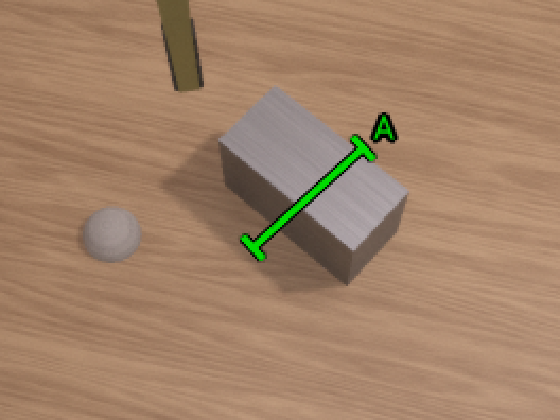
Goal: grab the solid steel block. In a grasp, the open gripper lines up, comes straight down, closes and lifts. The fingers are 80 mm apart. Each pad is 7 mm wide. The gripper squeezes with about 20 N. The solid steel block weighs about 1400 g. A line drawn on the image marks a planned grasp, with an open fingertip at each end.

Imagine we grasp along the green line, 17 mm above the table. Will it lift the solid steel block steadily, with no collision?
Yes
